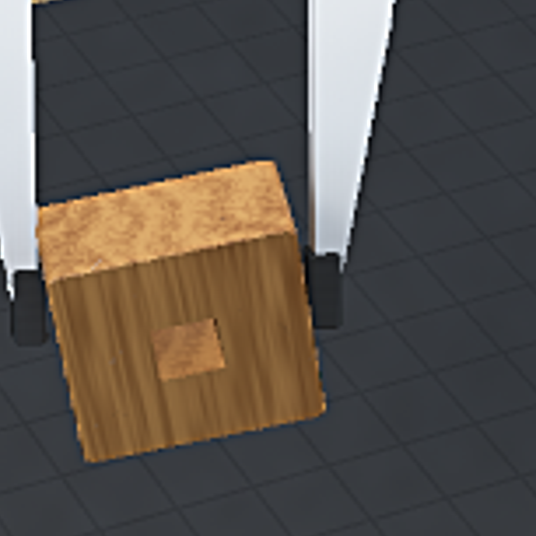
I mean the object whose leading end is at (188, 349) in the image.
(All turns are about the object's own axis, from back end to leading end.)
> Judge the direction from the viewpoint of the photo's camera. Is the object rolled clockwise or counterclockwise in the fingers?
Counterclockwise
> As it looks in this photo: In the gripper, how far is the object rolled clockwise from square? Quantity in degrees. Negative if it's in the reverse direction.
-11
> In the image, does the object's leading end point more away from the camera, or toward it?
Toward
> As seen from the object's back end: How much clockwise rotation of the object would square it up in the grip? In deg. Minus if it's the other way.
-11
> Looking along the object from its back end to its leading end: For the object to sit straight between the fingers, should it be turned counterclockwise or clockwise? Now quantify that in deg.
Counterclockwise, 11°
